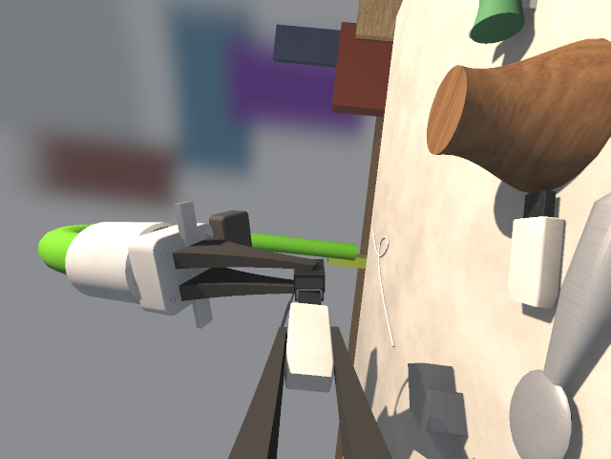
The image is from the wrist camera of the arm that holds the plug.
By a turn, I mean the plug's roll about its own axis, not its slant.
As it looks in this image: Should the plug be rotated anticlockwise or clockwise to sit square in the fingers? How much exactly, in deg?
Anticlockwise, 7°
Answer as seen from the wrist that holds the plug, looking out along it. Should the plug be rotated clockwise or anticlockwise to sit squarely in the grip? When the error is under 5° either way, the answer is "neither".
Anticlockwise
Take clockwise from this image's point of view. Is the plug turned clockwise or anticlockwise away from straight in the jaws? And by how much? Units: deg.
Clockwise, 7°
